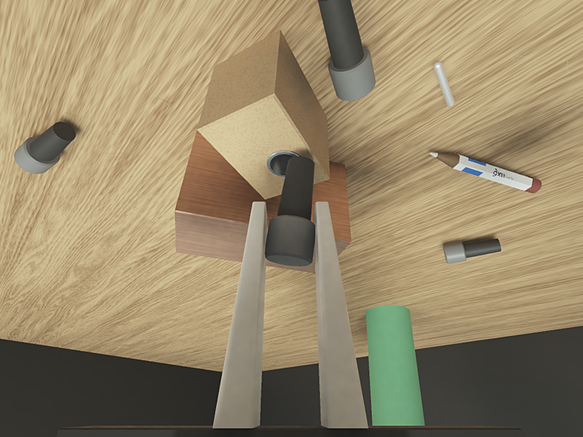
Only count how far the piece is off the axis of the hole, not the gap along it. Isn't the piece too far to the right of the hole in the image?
Yes
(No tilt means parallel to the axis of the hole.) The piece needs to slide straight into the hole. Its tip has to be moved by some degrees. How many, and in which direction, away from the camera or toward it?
14 degrees, away from the camera.
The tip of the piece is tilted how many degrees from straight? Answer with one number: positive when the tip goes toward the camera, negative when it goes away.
+14°
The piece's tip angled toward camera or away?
toward
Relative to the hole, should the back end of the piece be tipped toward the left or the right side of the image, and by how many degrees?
Toward the right side, 6 degrees
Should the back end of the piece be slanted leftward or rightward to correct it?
It should be slanted rightward.
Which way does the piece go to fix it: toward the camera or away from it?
Away from the camera, 6.5 mm.
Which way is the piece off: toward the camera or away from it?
Toward the camera, 6.5 mm.
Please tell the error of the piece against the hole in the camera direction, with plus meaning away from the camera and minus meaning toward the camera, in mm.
-6.5 mm
